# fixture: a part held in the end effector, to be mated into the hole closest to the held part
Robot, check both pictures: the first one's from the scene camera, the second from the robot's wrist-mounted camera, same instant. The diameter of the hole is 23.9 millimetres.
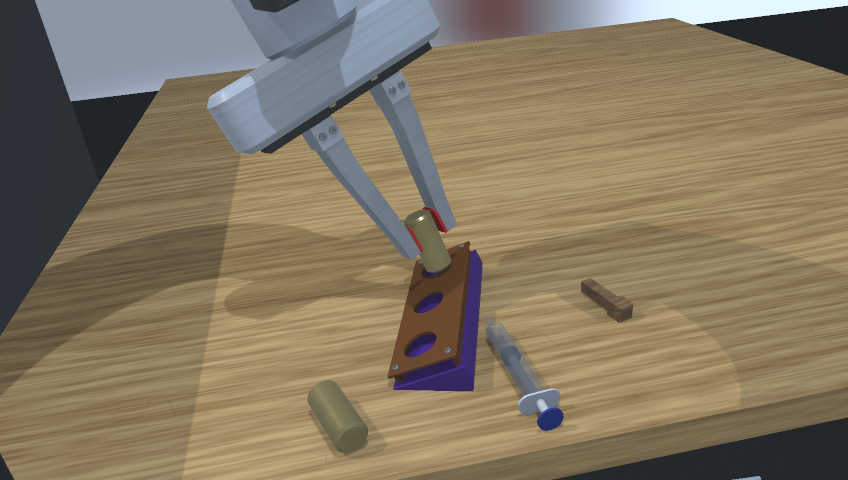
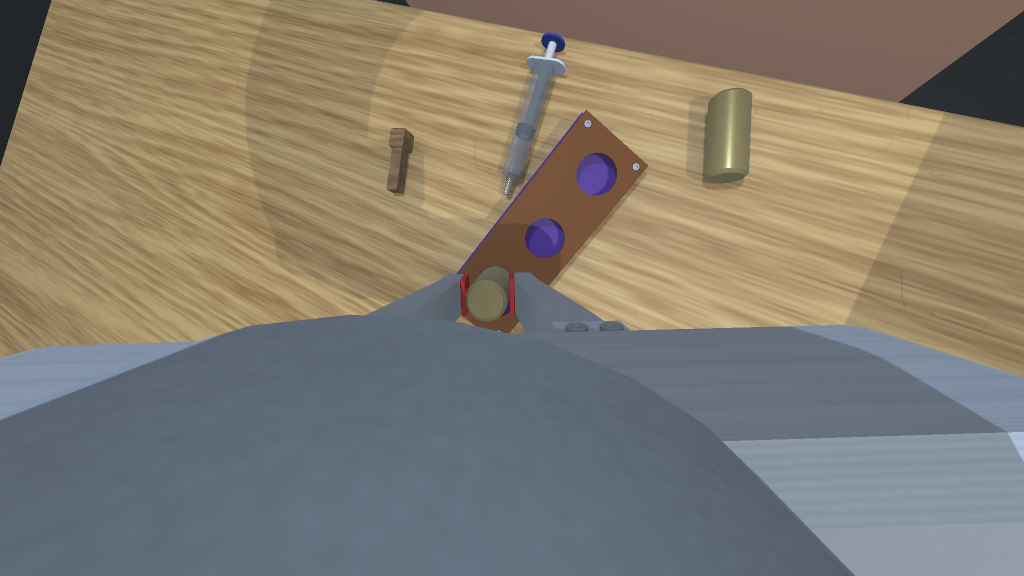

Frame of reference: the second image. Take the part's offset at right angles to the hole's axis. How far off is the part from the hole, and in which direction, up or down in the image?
10.2 mm up
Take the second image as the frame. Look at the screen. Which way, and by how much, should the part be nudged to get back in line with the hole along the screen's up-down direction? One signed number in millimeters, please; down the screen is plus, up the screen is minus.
+10.2 mm
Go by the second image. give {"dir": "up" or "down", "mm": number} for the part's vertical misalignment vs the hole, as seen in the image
{"dir": "up", "mm": 10.2}
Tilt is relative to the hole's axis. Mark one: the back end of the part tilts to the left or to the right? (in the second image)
left
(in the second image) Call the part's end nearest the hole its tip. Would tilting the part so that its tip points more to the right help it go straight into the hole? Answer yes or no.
no
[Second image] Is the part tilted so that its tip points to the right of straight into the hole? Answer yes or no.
yes
